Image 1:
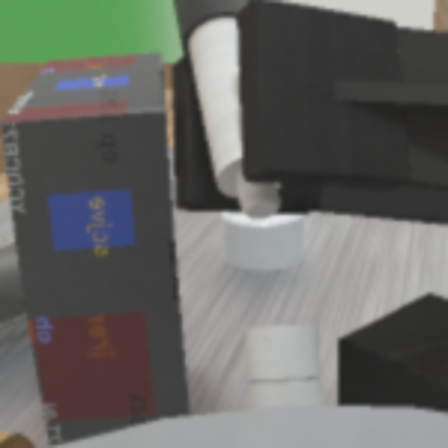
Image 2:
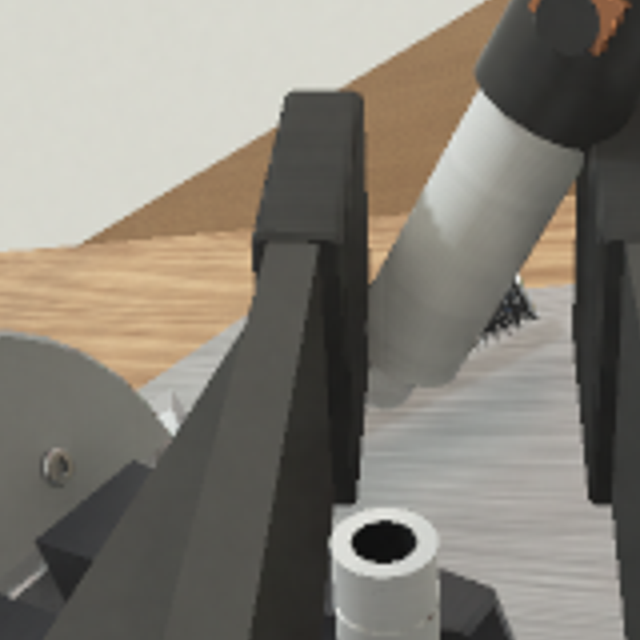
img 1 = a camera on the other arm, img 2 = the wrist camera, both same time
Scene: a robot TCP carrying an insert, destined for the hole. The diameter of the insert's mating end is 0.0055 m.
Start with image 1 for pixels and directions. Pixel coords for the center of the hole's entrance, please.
(281, 326)

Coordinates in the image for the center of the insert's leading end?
(262, 211)

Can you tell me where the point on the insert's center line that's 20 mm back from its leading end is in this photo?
(236, 105)

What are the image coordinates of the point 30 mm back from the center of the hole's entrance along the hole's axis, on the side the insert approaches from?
(271, 118)

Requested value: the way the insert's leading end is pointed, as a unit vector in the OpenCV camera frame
[0.20, 0.79, -0.58]

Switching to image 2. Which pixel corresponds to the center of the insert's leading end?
(377, 392)

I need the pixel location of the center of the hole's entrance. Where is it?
(384, 541)

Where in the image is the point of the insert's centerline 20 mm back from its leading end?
(472, 230)

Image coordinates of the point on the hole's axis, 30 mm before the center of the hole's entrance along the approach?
(373, 280)

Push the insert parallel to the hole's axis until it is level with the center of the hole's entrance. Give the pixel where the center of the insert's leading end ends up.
(382, 525)

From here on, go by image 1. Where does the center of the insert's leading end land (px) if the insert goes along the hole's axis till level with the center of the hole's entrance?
(267, 326)

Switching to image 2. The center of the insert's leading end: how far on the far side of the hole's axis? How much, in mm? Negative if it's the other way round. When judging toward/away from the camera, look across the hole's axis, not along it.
+2.4

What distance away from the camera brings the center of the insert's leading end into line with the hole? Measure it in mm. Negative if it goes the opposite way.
-2.4

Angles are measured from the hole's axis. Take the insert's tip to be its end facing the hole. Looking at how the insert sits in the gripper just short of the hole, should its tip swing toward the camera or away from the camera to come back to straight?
Its tip should swing 5° toward the camera.

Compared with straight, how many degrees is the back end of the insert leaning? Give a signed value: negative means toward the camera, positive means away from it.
-5°

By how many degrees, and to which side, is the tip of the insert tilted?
26° to the left
